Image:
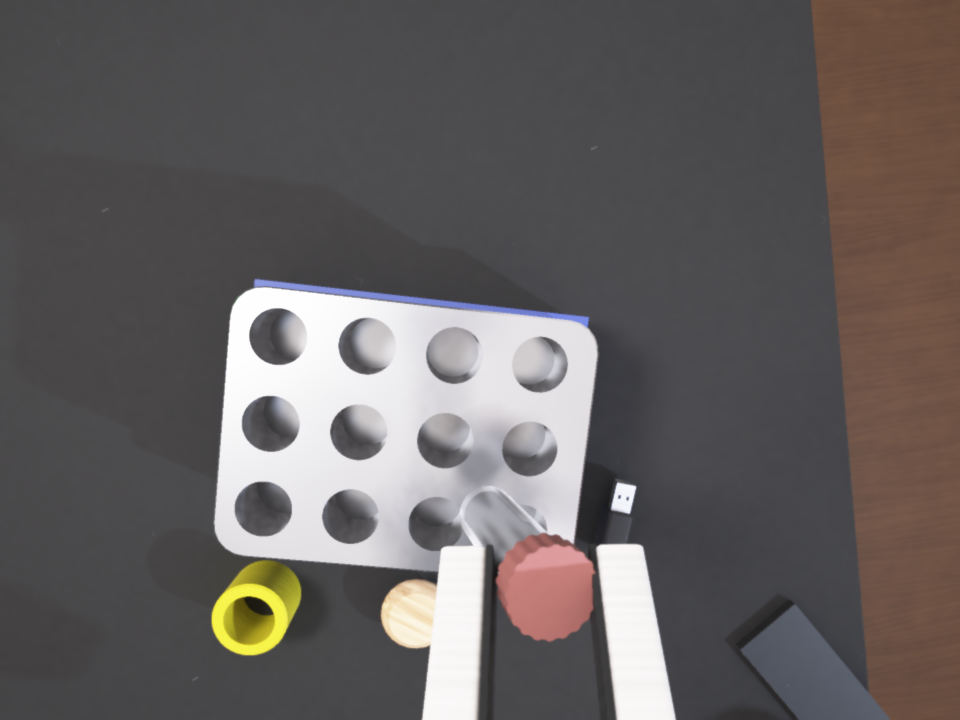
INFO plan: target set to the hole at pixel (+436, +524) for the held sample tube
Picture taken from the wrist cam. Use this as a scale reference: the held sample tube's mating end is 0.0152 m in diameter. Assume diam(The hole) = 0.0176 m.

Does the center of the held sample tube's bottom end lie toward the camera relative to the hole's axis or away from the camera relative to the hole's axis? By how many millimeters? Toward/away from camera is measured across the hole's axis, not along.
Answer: 10 mm toward
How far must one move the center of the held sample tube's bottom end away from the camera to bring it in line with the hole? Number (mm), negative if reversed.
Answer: 10
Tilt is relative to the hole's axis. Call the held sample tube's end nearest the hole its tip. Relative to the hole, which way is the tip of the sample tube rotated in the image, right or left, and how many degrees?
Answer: Left, 10 degrees
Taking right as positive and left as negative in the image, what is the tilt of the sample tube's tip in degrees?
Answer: -10°
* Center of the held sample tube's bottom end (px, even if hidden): (485, 512)
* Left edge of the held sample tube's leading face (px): (461, 516)
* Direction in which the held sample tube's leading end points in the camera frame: [-0.24, -0.07, 0.97]
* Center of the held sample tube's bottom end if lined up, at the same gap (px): (435, 554)
